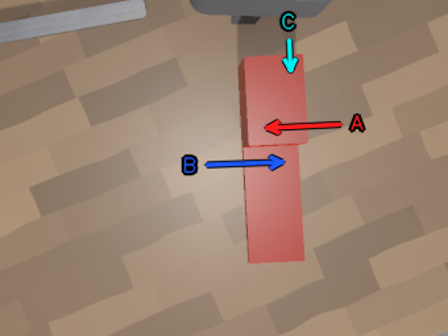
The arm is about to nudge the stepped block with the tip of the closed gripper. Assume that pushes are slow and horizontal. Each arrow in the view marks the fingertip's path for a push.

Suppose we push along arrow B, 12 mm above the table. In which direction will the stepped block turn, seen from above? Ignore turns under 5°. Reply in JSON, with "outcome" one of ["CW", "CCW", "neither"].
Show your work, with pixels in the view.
The push goes from (207, 164) to (281, 162).
In the view, it goes mostly right.
The center of mass is at (271, 126).
The push's line passes below the center of mass.
Pushing right, below the center of mass, turns it counterclockwise.
Answer: {"outcome": "CCW"}
